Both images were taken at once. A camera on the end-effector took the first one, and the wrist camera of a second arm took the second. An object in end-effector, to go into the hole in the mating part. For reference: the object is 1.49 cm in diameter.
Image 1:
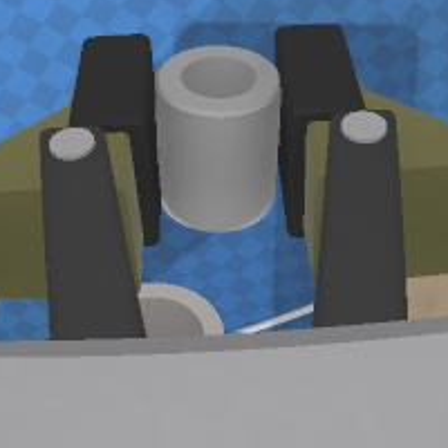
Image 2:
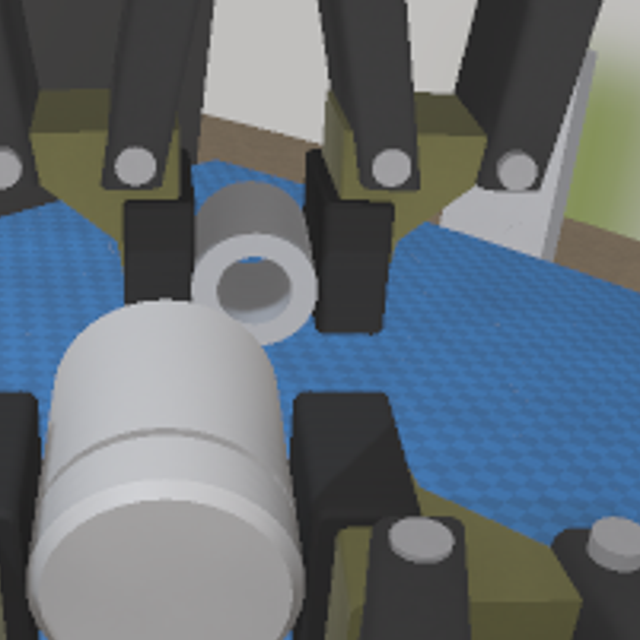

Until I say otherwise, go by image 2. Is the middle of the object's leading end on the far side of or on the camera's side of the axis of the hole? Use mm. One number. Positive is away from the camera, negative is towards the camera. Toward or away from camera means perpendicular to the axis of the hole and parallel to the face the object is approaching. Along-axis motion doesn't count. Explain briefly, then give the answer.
Image 2: leading end at (254, 291), hole at (165, 399)
Image 1: leading end at (216, 192), hole at (151, 336)
Let g be the gap along the axis, d the offset away from image 2's camera, and s the offset to the right in image 2
s ≈ 10.3 mm
In image 2 it looks 12.9 mm out along the axis: 0.53 g - 0.85 d + 0.07 s = 12.9
In image 1 it looks 17.4 mm out along the axis: 0.63 g + 0.76 d - 0.15 s = 17.4
Solving: g = 27.0 mm, d = 2.5 mm
=> 2.5

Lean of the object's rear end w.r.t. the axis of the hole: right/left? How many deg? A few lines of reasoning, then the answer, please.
Leading end at (254, 291)
10 mm back along its center line: (251, 256)
If it were straight, that would be at (249, 255)
The difference has a component of 2.5 px right
At about 7.96 px/mm, that's 2.5 / 7.96 = 0.3 mm
Its rear end leans asin(0.3 / 10) = 2° that way, so its leading end points left
=> Right, 2°

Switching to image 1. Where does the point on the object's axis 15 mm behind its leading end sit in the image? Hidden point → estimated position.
(218, 96)

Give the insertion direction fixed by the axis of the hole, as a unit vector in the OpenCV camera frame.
[0.02, 0.82, 0.57]

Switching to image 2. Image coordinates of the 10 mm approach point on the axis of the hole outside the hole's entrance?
(165, 349)

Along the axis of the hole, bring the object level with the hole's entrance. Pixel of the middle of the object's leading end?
(271, 413)

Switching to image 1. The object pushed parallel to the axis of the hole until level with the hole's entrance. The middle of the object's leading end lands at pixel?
(220, 325)
